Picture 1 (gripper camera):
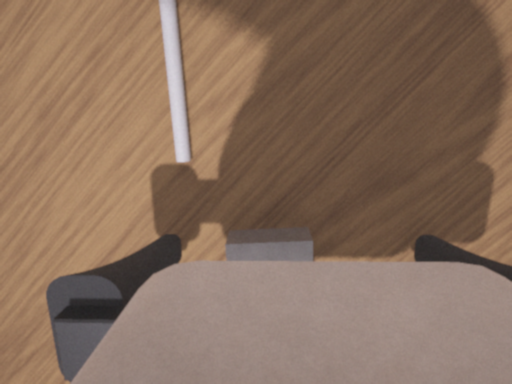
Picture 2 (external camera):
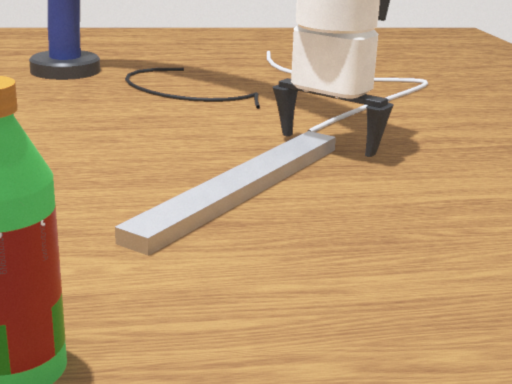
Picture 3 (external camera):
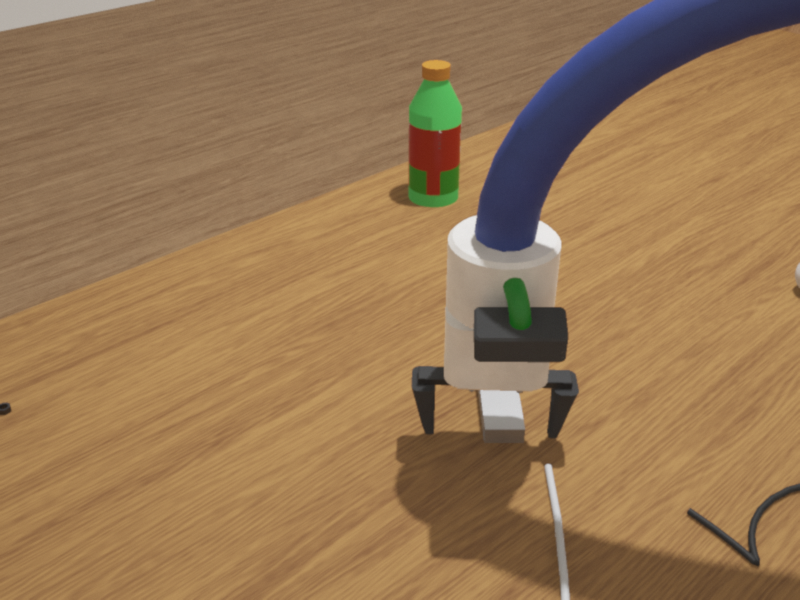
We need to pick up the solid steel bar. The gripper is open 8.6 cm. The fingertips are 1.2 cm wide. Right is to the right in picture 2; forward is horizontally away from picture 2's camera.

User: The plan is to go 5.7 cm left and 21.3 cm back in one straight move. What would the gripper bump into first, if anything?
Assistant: The solid steel bar
